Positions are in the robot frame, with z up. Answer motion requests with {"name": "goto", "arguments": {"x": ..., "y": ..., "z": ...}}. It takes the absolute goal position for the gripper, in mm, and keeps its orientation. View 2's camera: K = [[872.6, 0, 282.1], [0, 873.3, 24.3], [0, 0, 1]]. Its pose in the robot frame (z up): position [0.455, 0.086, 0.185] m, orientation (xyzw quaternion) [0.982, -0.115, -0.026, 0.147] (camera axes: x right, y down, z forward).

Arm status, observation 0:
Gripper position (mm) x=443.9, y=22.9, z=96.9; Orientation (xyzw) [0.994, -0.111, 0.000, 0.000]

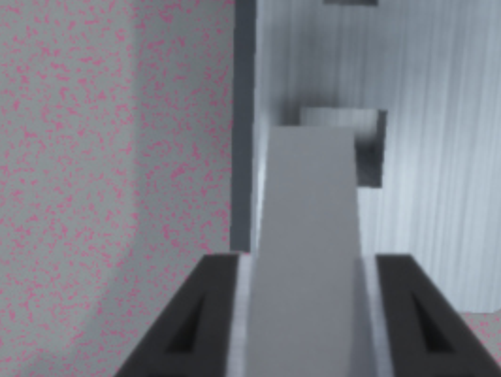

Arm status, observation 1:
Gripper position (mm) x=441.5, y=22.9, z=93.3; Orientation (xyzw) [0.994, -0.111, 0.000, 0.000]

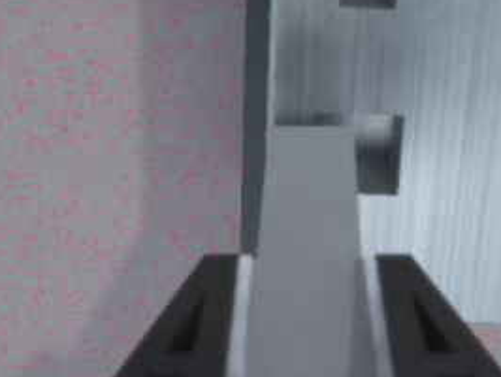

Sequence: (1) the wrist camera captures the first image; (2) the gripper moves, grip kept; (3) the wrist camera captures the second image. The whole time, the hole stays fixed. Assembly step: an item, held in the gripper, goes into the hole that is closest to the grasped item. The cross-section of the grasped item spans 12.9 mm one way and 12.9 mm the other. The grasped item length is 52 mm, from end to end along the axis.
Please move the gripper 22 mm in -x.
{"name": "goto", "arguments": {"x": 419.5, "y": 22.9, "z": 93.3}}

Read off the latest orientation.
[0.994, -0.111, 0.000, 0.000]
